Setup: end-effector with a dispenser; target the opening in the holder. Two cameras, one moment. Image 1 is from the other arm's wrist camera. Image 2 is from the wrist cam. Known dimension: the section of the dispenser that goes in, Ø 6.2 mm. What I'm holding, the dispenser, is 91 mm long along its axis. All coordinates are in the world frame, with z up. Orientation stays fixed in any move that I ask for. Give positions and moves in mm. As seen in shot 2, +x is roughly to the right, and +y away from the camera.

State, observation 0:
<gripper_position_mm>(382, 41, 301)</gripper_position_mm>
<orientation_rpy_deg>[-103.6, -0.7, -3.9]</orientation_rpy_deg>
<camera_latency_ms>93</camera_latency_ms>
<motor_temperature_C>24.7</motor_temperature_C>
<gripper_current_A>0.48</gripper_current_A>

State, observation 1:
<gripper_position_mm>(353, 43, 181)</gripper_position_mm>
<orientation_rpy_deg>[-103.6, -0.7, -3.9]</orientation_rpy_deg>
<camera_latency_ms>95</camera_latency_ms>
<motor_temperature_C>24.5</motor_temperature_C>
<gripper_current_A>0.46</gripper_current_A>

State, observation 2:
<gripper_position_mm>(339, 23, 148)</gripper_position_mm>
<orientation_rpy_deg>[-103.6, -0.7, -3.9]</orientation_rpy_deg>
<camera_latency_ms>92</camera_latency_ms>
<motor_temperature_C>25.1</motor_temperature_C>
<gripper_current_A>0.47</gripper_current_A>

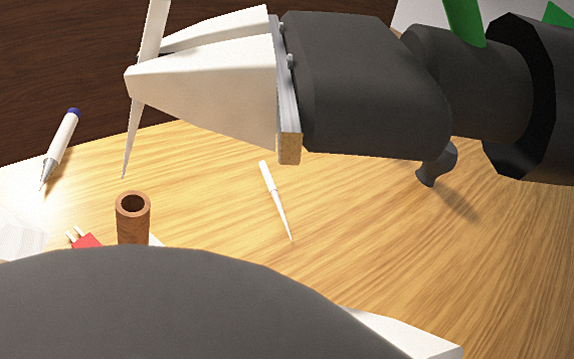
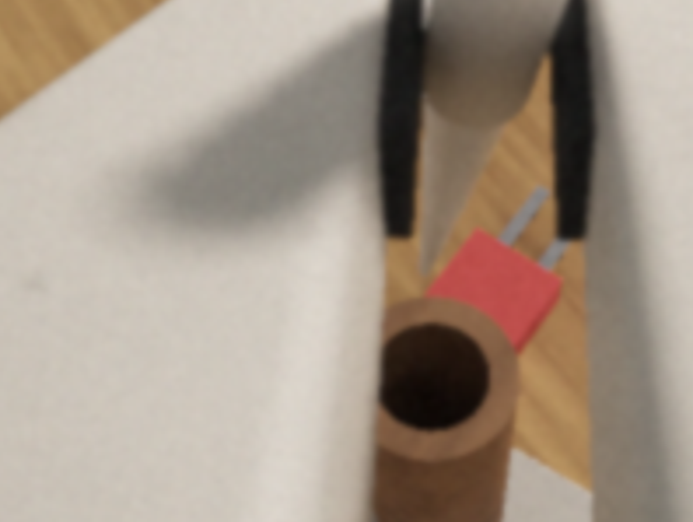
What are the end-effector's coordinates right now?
(339, 23, 148)
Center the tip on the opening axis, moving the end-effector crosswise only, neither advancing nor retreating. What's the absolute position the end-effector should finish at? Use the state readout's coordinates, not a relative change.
(339, 18, 148)
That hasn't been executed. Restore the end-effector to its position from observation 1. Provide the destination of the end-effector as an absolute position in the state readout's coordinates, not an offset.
(353, 43, 181)
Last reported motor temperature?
25.1 C
